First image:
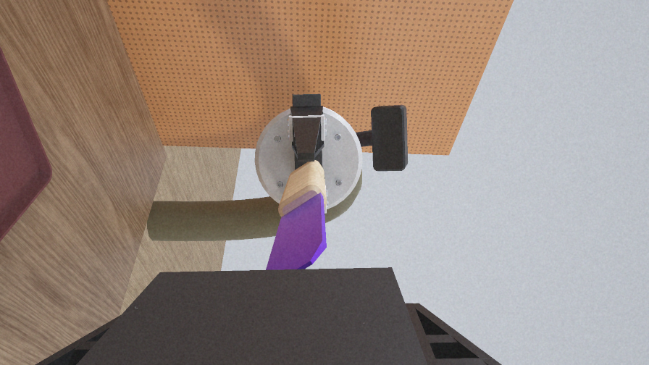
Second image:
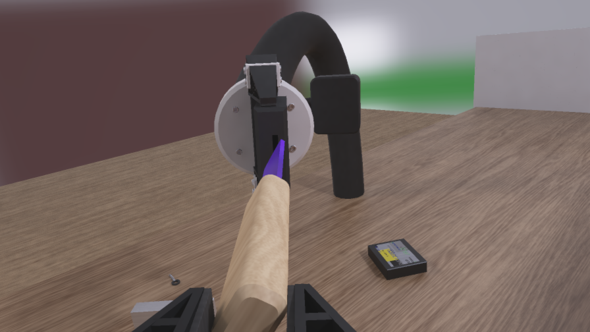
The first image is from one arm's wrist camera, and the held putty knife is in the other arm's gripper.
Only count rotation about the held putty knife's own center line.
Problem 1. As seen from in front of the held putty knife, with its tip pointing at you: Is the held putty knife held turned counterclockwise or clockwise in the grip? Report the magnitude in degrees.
Counterclockwise, 31°

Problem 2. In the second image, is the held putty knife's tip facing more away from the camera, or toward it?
Away
